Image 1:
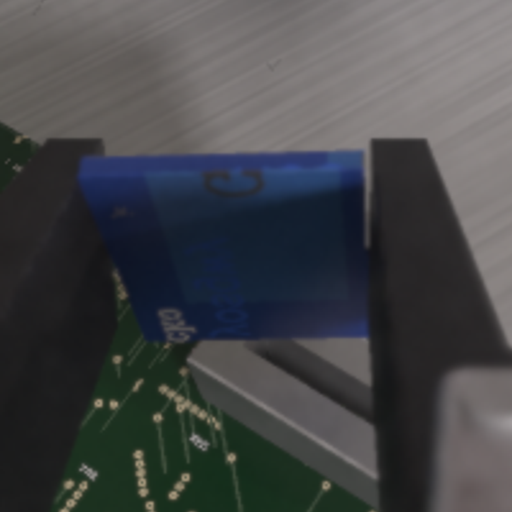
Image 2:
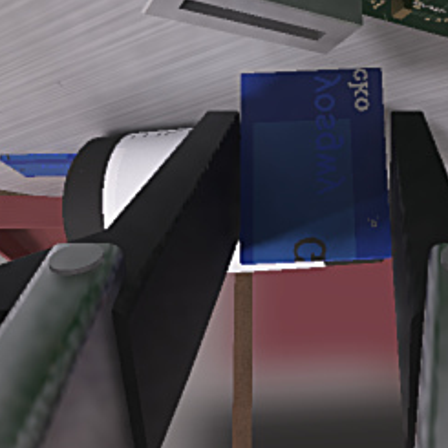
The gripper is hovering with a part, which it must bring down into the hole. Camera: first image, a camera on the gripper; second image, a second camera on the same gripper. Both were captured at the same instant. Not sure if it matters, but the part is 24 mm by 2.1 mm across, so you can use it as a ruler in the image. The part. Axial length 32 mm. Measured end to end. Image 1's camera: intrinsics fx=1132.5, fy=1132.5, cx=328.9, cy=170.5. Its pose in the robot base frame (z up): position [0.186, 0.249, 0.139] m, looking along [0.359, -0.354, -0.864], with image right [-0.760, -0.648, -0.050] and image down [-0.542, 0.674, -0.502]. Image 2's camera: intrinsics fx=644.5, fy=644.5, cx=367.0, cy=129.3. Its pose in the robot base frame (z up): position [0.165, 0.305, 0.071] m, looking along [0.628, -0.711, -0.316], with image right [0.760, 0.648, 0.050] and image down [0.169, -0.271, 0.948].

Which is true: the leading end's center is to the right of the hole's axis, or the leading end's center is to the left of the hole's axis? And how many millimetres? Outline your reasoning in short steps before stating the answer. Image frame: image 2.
Leading end at [311, 71], hole at [256, 21]
Gap along the axis ≈ 8.2 mm
Pushed straight in, it lands at [310, 29]
Its miss has a component of 54.3 px to the right
Scale that way ≈ 5.83 px/mm
Offset = 54.3 / 5.83 = 9.3 mm
Final answer: 9.3 mm right

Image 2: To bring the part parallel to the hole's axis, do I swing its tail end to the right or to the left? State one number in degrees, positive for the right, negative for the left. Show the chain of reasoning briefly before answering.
Leading end at [311, 71]
30 mm back along its center line: [316, 248]
If it were straight, that would be at [315, 247]
The difference has a component of 1.0 px to the right
At about 6.32 px/mm, that's 1.0 / 6.32 = 0.2 mm
Its tail end leans asin(0.2 / 30) = 0° that way
Final answer: 0

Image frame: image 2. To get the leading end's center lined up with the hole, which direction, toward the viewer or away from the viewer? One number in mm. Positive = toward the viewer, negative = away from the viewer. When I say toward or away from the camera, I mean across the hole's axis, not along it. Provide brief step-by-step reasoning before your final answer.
Image 2: leading end at [311, 71], hole at [256, 21]
Image 1: leading end at [258, 331], hole at [345, 390]
Let g be the gap along the axis, d the offset away from image 2's camera, and s the offset to the right in image 2
s ≈ 9.3 mm
In image 2 it looks 8.3 mm out along the axis: 0.88 g + 0.47 d - 0.02 s = 8.3
In image 1 it looks 7.1 mm out along the axis: 0.33 g + 0.92 d + 0.2 s = 7.1
Solving: g = 8.2 mm, d = 2.8 mm
Final answer: +2.8

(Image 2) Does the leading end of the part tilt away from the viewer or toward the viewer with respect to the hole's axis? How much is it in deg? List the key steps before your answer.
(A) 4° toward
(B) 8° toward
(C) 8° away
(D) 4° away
If it were straight, the part would be seen about 66° from end-on
It's seen about 70° from end-on
Its tail end leans 70 - 66 = 4° away from the viewer, so its leading end points toward the viewer
Final answer: A

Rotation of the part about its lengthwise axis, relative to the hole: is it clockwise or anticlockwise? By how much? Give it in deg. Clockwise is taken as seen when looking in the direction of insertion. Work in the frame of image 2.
33° anticlockwise

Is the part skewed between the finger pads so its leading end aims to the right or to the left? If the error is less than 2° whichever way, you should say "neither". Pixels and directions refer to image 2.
left
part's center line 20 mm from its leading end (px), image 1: [237, 235]
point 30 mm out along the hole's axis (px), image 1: [332, 276]
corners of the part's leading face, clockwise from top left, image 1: [147, 325], [370, 320], [371, 338], [146, 342]
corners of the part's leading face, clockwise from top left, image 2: [240, 72], [381, 66], [381, 70], [242, 76]
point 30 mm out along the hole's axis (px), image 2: [255, 193]
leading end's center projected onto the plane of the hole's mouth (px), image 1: [266, 359]

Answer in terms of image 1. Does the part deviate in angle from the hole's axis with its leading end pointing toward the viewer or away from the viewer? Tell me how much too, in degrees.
4° toward

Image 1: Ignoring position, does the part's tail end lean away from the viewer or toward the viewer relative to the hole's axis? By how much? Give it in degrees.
4° away

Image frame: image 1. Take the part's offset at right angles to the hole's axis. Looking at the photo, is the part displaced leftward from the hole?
Yes

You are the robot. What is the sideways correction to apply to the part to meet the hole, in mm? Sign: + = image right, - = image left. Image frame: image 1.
+8.0 mm
